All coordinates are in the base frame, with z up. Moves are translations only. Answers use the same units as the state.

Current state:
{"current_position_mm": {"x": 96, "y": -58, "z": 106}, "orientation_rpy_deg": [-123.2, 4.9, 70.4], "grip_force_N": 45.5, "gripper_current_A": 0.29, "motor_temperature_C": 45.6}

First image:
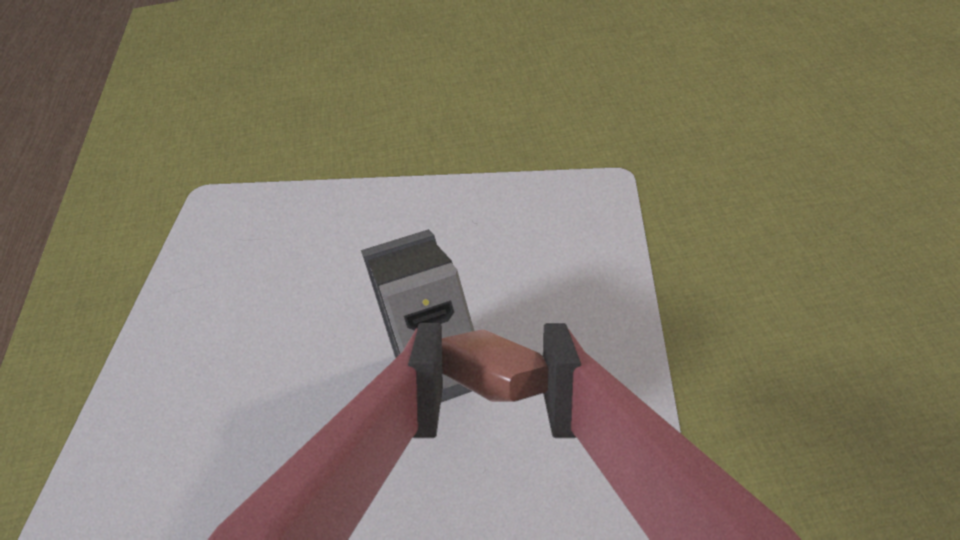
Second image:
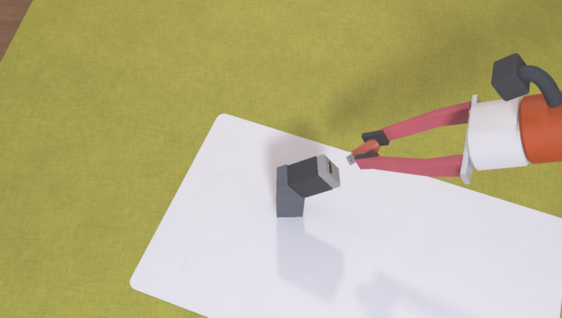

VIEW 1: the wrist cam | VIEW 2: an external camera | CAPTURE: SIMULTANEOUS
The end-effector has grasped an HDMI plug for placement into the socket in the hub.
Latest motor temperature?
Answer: 45.6 C
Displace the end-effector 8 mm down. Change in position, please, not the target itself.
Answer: {"x": 0, "y": 0, "z": -8}
